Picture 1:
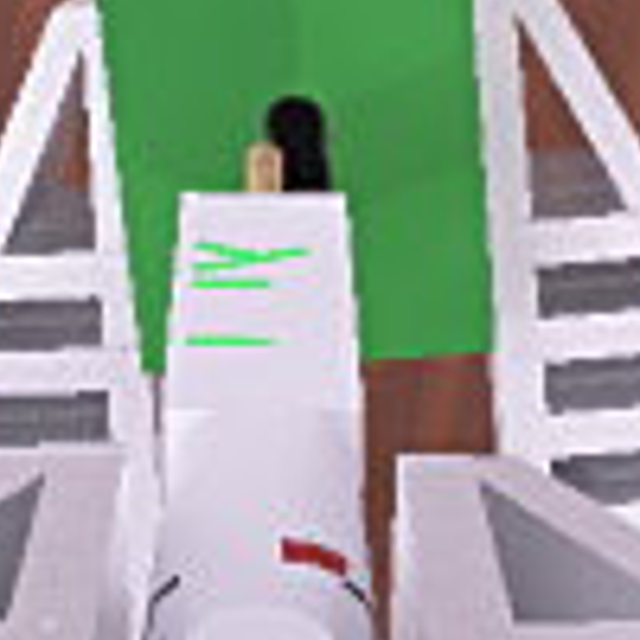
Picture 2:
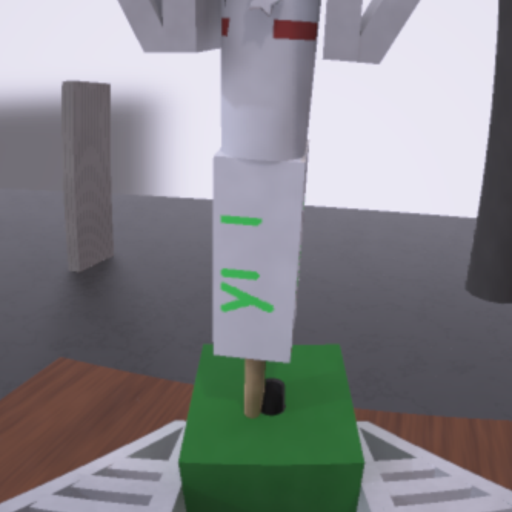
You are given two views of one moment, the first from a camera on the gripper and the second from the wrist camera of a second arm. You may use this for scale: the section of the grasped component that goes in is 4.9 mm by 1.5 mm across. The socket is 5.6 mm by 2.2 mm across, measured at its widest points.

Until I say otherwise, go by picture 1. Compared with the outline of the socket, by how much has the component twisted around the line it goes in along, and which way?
Clockwise, 6°.
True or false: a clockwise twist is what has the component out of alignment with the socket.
True
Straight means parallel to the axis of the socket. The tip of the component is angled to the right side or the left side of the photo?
It is angled to the left side.
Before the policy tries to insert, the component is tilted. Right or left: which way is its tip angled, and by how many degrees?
Left, 3 degrees
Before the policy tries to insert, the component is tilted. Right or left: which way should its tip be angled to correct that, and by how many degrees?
Right, 3 degrees
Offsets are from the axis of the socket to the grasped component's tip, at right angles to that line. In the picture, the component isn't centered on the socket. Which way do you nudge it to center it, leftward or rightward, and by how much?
Rightward, 1 mm
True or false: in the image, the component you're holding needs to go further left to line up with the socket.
False
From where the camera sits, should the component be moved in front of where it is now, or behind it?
in front
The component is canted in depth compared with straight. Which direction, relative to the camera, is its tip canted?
Toward the camera
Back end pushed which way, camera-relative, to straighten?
Toward the camera.
